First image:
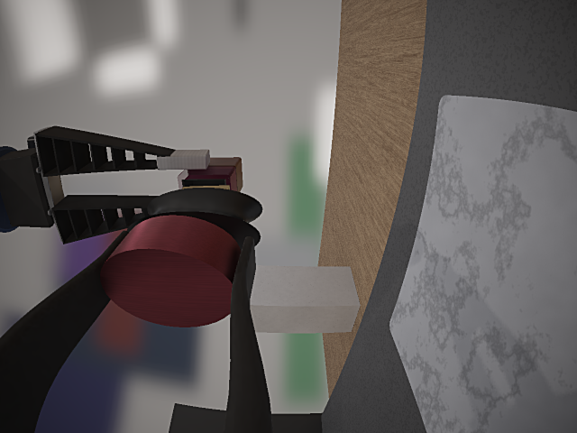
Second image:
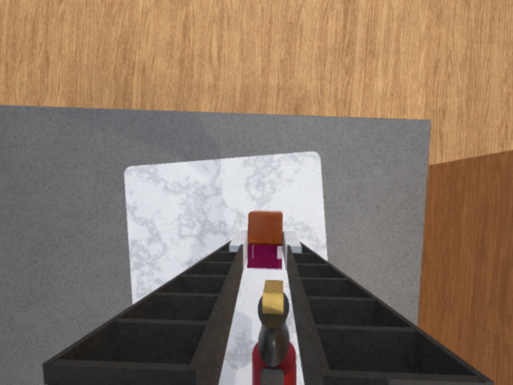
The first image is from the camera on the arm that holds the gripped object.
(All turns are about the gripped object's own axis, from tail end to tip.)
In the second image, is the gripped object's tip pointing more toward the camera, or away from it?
Toward
